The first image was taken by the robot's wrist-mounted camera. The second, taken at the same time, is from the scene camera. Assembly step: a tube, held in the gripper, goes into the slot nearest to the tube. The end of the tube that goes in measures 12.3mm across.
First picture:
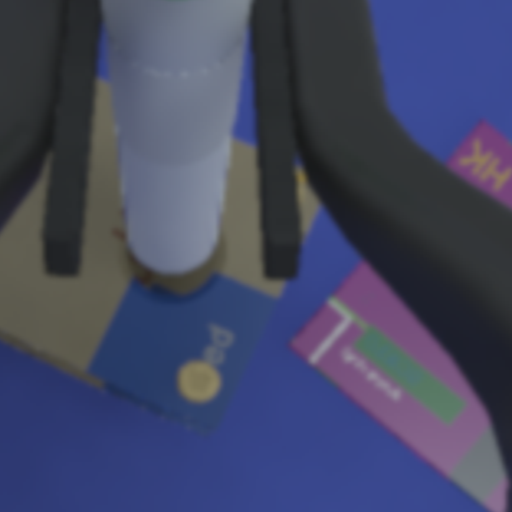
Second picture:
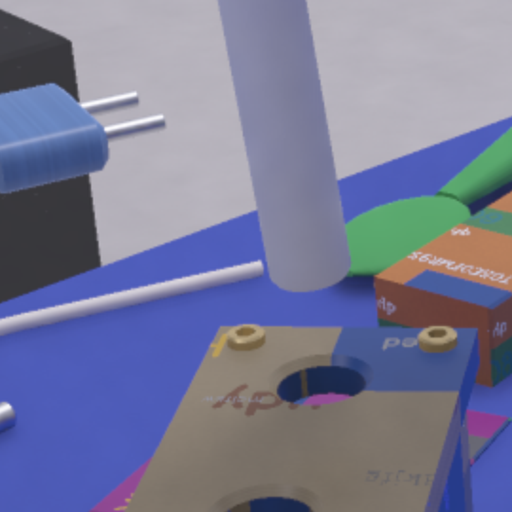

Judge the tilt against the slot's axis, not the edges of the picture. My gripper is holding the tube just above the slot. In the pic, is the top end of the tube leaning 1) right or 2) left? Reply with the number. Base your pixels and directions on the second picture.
2

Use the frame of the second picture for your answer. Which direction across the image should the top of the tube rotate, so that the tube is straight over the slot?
Right

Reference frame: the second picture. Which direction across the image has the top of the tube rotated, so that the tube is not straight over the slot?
Left
